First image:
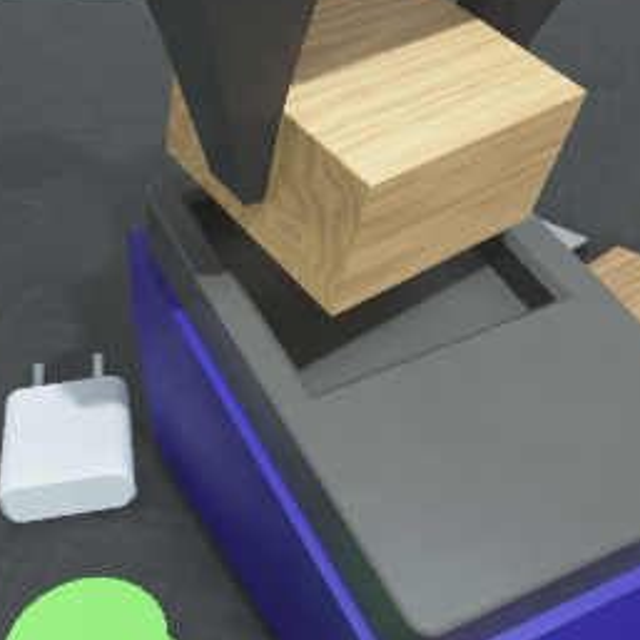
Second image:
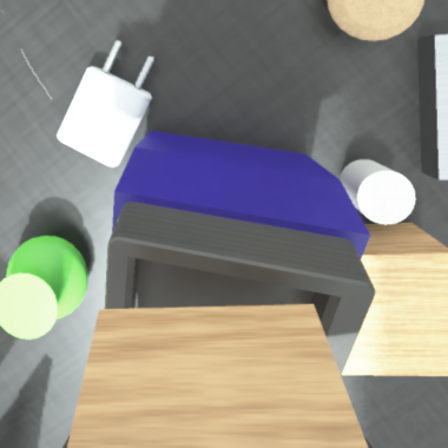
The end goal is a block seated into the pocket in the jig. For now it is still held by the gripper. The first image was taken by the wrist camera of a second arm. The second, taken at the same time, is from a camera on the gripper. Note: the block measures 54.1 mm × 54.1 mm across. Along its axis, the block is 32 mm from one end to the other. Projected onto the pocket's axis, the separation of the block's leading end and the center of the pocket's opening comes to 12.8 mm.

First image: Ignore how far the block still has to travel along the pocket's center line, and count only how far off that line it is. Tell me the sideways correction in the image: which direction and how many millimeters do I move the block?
Right, 6 mm
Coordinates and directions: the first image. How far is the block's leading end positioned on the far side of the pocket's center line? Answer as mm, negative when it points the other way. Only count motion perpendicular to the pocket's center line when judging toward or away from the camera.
3
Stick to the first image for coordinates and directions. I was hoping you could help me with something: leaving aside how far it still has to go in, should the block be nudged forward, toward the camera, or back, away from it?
forward
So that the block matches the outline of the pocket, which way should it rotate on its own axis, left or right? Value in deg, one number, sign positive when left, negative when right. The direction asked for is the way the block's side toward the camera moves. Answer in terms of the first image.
10
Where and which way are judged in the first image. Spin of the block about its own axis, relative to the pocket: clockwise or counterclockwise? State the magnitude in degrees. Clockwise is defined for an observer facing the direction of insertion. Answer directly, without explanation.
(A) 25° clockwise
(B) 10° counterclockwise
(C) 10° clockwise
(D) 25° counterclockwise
B
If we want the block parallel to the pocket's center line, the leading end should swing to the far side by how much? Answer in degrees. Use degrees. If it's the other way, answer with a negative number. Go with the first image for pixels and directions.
3
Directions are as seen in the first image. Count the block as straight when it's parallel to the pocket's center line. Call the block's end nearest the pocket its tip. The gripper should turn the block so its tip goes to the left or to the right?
So the tip goes to the right.
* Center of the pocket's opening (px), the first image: (365, 243)
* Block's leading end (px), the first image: (344, 184)
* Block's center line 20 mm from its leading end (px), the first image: (365, 107)
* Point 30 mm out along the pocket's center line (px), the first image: (385, 136)
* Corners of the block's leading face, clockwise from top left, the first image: (166, 152), (354, 82), (528, 218), (331, 317)
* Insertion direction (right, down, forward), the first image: [0.02, 0.67, 0.74]
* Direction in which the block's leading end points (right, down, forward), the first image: [-0.08, 0.70, 0.71]
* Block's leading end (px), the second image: (208, 375)
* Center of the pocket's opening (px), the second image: (216, 348)
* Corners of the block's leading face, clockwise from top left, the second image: (99, 308), (313, 302), (302, 432), (125, 432)
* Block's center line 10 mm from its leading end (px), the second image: (211, 418)
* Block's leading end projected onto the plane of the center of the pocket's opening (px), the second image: (209, 331)
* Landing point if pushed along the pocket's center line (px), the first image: (337, 227)
